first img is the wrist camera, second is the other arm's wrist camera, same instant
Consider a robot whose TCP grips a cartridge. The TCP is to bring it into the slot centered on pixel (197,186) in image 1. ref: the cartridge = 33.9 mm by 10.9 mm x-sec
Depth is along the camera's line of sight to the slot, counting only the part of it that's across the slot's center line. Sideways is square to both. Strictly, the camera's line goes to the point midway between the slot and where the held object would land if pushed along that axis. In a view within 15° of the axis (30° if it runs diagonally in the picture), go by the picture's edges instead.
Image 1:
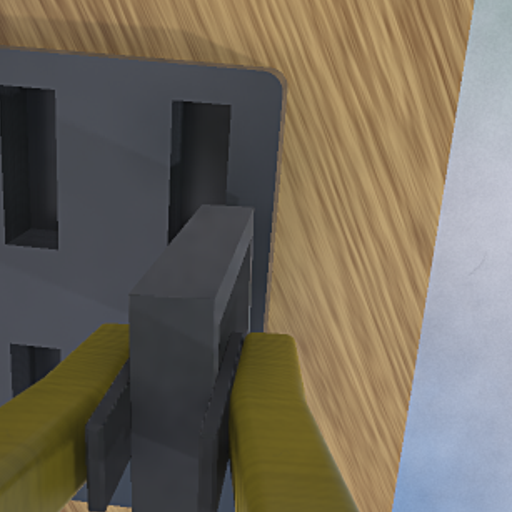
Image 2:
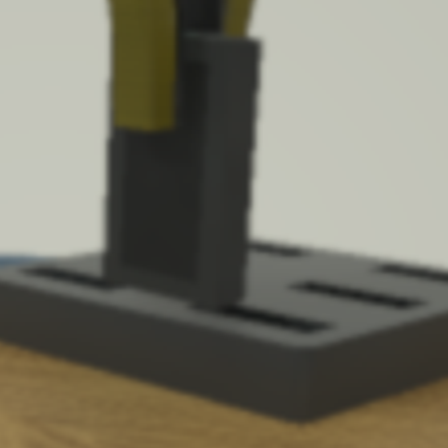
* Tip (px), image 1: (226, 282)
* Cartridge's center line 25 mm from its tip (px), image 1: (208, 325)
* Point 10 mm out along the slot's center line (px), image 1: (188, 196)
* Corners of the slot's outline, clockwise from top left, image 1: (172, 100), (231, 105), (221, 266), (167, 261)
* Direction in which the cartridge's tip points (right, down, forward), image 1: [0.06, -0.26, 0.96]
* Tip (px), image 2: (171, 291)
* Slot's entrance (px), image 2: (259, 316)
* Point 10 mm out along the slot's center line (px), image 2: (261, 272)
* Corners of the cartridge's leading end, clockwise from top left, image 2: (101, 281), (132, 274), (245, 301), (215, 310)
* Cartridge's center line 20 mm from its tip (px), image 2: (176, 205)
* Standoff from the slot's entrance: 3.8 mm
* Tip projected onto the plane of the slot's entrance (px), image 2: (171, 307)
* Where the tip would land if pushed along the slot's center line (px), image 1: (228, 276)
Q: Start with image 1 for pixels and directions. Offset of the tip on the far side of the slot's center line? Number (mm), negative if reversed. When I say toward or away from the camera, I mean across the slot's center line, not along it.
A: 14.2
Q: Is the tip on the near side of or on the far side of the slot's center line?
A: Far side
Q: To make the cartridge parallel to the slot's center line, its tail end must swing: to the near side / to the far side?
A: Far side
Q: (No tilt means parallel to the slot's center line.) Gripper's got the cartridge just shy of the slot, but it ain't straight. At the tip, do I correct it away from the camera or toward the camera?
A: Toward
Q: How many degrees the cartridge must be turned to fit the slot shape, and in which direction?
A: 2° clockwise
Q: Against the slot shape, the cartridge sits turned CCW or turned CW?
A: CCW
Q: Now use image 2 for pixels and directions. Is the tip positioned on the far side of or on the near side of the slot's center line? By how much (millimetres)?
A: 6.6 mm to the far side
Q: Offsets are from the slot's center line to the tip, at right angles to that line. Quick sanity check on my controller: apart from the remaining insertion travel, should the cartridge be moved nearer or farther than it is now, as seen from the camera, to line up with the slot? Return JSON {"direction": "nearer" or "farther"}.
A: {"direction": "nearer"}
